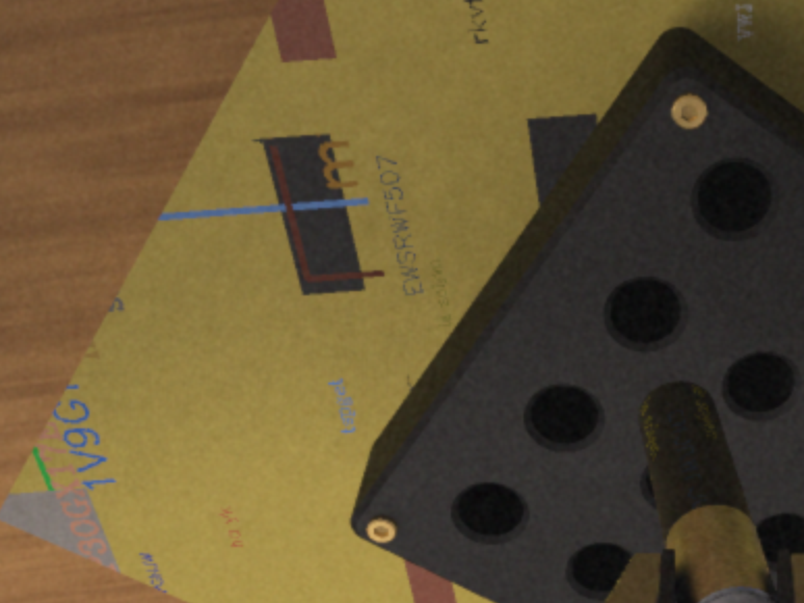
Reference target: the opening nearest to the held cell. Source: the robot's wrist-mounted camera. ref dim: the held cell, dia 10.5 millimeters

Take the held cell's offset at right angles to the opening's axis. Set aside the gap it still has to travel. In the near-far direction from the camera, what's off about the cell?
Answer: It's too near the camera.

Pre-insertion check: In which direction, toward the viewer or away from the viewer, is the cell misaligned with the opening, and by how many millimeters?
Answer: Toward the viewer, 5.5 mm

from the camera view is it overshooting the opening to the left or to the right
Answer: to the right

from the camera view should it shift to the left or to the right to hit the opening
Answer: to the left

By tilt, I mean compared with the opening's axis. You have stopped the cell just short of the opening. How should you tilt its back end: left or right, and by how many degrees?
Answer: Left, 5°

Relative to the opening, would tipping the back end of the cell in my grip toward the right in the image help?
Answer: No
